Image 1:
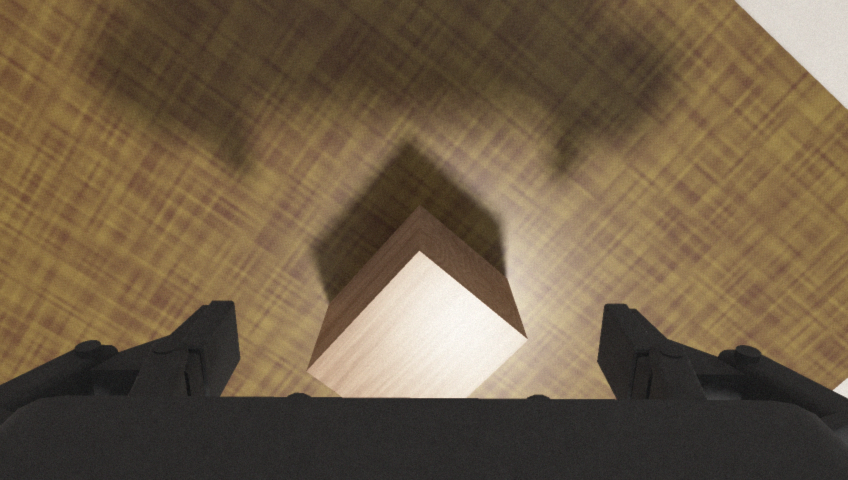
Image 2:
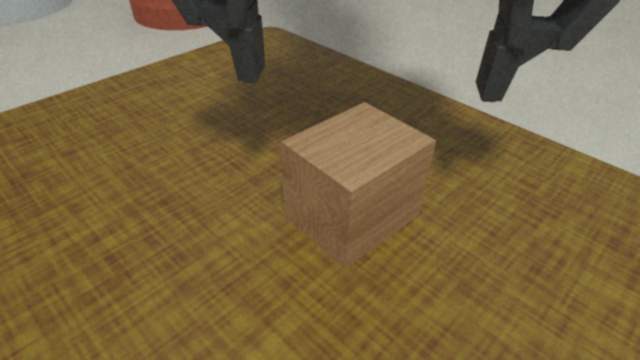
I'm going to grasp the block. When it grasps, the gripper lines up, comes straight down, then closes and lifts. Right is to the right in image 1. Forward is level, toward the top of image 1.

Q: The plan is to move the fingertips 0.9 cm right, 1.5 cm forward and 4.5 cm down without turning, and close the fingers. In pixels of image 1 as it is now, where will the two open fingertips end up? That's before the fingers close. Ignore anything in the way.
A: [307, 216] and [593, 218]

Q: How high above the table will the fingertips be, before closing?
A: 1.4 cm

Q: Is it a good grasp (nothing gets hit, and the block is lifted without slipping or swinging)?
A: No

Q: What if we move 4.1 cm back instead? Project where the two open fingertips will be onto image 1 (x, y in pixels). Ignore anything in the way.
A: [254, 469] and [584, 471]

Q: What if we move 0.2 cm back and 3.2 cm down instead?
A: [271, 284] and [568, 287]
